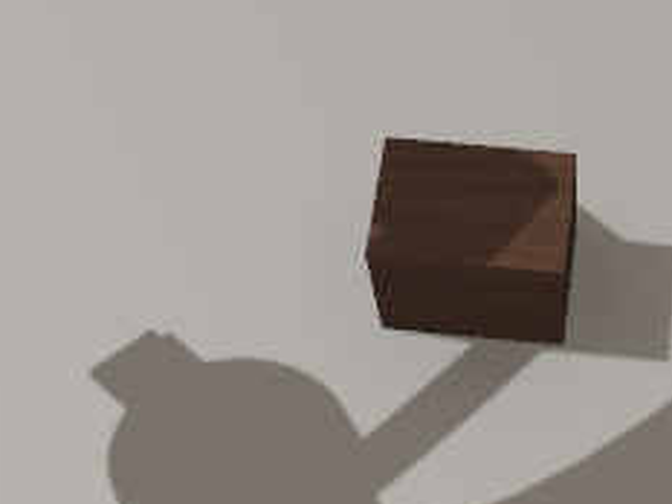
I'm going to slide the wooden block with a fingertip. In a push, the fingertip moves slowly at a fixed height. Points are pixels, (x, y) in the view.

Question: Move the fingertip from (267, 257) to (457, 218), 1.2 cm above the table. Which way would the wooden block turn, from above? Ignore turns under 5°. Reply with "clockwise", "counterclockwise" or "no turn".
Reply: clockwise
